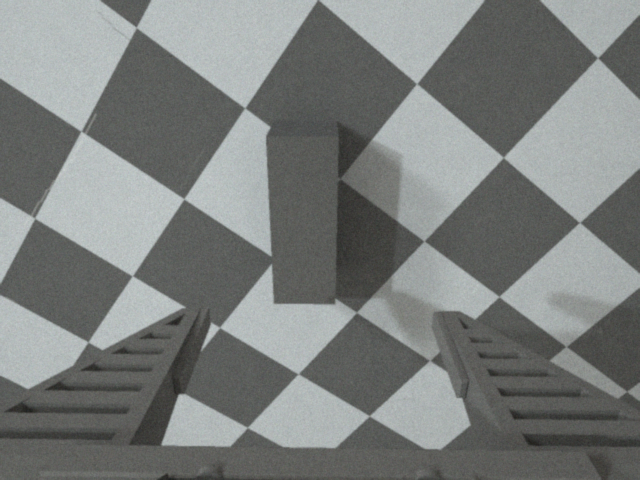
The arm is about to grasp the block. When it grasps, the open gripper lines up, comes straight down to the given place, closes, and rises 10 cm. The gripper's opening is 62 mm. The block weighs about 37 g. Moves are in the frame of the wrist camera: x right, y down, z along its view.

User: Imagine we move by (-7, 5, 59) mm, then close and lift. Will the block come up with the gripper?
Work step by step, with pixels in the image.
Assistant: Open fingertips: (226, 304) and (378, 306)
Their height above the table: 18 mm
Way in: clear.
Between the pads: nothing. They close 3 mm to the side of it.
Answer: No

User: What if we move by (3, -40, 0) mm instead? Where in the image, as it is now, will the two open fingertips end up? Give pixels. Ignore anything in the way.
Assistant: (221, 174) and (442, 176)
